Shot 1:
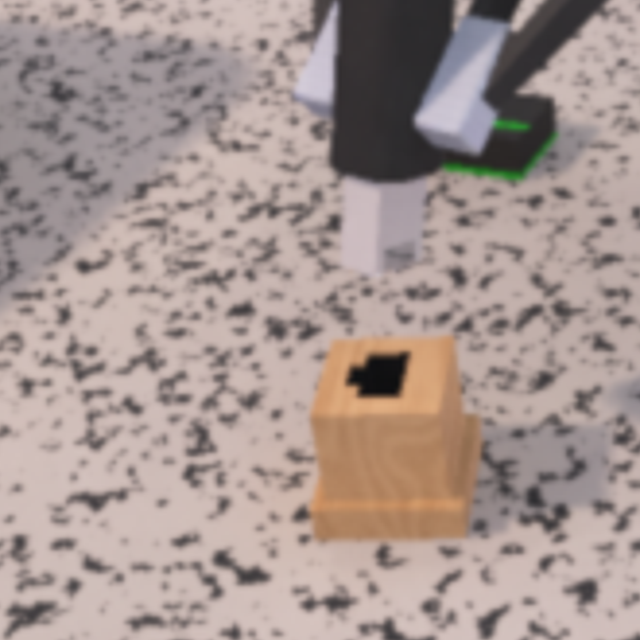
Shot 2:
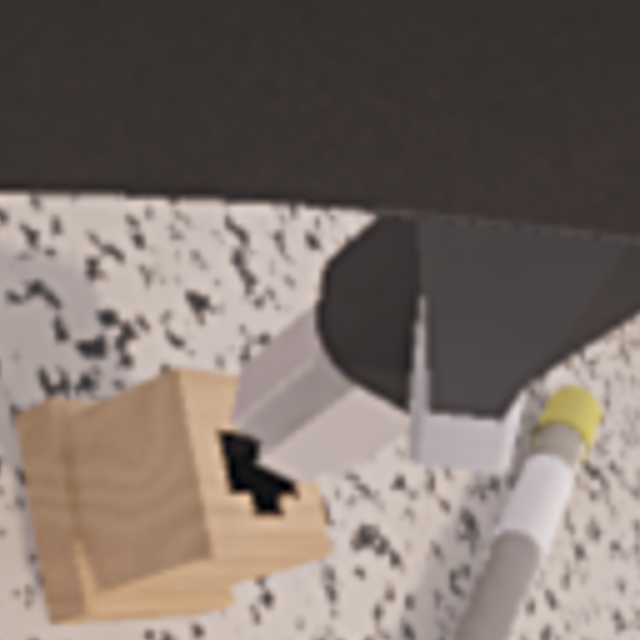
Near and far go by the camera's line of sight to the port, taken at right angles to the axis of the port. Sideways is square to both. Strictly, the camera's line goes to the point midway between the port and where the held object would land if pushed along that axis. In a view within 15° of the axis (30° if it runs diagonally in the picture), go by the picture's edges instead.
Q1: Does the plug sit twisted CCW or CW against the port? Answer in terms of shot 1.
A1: It sits twisted 28.8° CW.

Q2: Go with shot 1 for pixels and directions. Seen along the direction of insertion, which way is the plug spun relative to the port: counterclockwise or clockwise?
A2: It's spun clockwise.

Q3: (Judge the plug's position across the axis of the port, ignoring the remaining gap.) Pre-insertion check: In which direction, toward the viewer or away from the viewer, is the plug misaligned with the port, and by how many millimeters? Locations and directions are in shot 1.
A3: Away from the viewer, 11 mm

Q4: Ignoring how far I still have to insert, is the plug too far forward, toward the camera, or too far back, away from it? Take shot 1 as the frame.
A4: It's too far back.

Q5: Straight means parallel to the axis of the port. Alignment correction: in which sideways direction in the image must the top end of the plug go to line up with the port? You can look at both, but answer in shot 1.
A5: Left

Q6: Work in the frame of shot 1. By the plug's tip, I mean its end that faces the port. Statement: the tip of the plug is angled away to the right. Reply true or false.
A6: false

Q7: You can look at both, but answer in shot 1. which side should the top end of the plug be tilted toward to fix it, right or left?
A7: left

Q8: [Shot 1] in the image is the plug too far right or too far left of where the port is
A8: too far right

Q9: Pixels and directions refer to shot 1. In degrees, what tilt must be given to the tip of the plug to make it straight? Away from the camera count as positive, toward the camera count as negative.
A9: +12.1°

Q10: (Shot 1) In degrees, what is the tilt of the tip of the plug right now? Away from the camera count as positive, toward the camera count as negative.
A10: -12.1°

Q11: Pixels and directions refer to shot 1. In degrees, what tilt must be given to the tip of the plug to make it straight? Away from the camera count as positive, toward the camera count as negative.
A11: +12.1°
